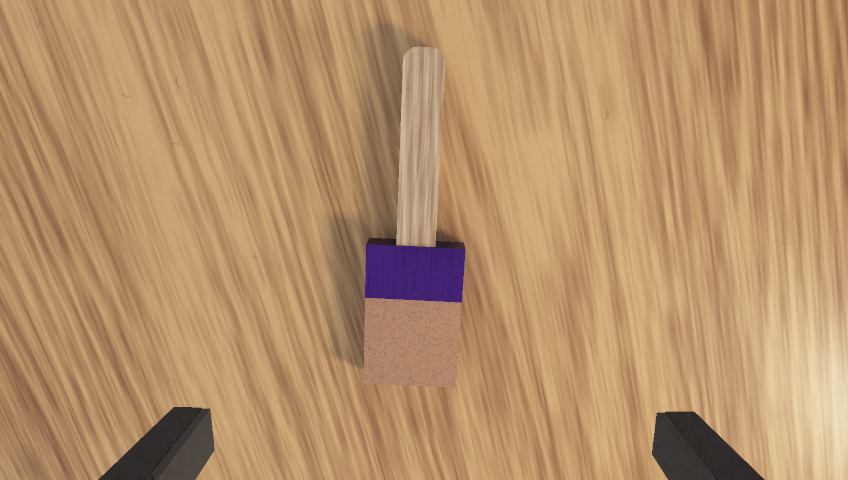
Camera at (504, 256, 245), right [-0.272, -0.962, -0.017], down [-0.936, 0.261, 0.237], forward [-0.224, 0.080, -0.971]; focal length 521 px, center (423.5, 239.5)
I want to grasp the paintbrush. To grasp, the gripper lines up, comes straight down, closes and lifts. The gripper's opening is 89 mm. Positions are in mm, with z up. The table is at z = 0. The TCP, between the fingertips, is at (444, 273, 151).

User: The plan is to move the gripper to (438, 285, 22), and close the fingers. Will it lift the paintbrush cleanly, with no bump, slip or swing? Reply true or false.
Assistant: false

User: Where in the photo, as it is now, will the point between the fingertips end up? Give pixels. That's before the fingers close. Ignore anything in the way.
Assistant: (410, 277)

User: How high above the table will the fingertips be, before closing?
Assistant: 22 mm

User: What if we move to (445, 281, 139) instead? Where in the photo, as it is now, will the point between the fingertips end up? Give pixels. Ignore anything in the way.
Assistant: (398, 406)
